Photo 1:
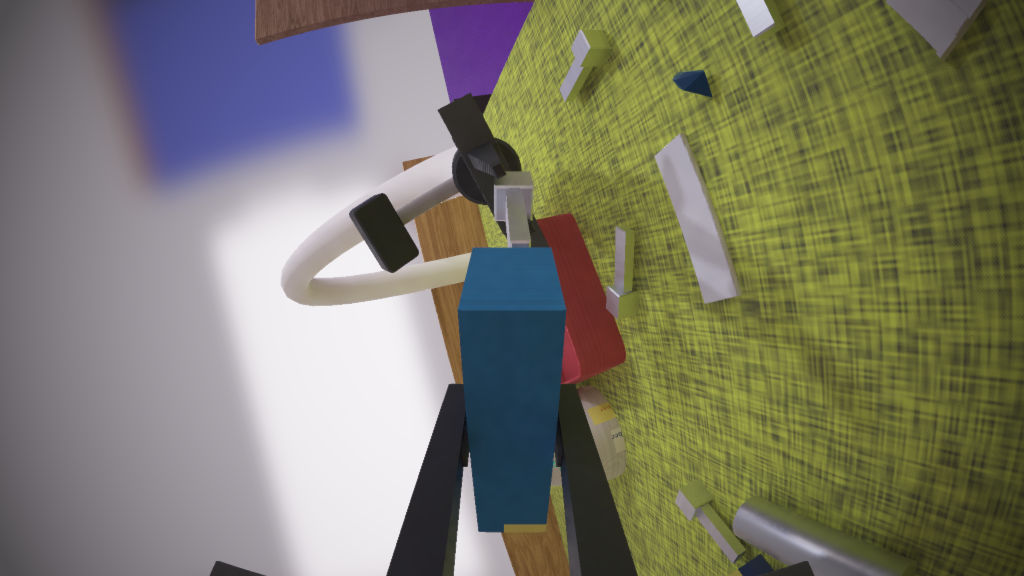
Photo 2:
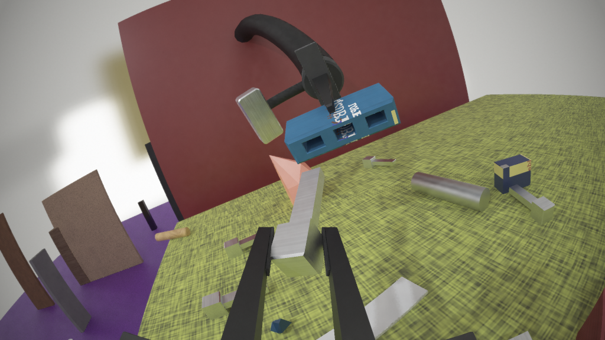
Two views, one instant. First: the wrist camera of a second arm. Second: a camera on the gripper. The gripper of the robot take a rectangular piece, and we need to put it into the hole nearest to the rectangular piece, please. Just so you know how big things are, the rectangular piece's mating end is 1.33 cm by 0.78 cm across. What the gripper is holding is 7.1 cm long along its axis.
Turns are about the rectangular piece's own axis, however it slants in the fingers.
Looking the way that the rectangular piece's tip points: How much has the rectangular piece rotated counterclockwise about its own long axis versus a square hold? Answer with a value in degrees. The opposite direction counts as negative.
27
